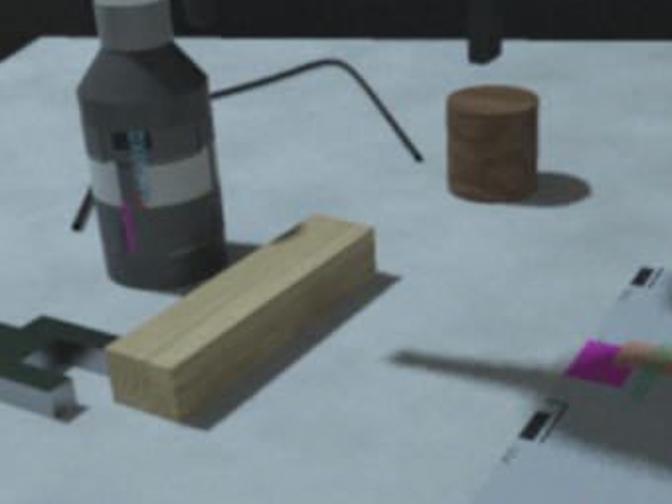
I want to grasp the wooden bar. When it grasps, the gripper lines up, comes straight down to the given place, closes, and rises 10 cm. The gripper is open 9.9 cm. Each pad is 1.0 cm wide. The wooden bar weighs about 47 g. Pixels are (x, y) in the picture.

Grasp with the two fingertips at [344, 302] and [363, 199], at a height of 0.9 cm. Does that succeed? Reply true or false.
false
